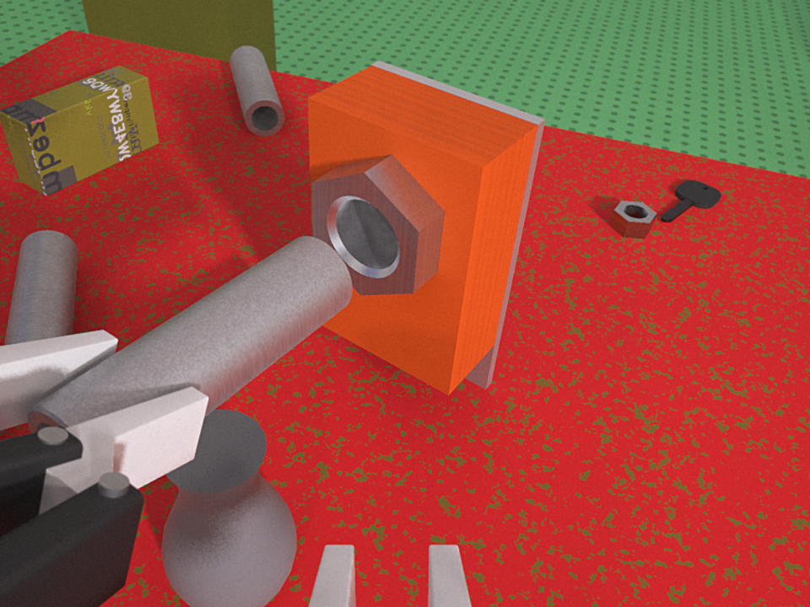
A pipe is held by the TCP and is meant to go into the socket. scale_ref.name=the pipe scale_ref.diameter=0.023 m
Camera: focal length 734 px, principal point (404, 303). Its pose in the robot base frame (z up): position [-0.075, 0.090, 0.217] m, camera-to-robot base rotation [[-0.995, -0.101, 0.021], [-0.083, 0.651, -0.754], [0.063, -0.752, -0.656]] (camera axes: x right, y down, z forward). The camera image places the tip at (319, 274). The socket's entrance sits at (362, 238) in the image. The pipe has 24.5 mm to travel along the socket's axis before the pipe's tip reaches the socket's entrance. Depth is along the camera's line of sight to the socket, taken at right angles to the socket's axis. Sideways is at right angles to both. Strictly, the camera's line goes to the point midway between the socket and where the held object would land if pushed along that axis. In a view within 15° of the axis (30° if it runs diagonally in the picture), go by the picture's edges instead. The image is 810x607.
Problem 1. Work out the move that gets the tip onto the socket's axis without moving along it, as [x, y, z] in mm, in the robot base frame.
[3.3, -1.9, -3.2]

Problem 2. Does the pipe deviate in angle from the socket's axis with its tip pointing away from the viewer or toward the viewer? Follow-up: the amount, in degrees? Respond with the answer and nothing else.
2° away

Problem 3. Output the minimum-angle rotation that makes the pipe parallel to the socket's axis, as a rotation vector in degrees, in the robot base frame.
[-2, 1, -1]

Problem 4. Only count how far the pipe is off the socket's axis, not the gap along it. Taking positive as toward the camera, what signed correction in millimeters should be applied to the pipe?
-5 mm

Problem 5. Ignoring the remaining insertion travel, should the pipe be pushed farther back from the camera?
Yes.

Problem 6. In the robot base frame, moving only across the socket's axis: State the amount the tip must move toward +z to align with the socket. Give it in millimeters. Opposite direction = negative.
-3

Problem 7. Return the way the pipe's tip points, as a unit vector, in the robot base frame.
[-0.50, -0.87, -0.05]

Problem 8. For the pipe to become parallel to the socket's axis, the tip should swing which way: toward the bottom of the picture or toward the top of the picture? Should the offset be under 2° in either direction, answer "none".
none

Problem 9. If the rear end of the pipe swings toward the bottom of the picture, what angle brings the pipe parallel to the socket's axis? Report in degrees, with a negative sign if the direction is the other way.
1
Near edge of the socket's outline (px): (383, 222)
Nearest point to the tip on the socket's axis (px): (308, 277)
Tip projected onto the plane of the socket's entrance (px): (372, 234)
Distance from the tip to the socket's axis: 5 mm
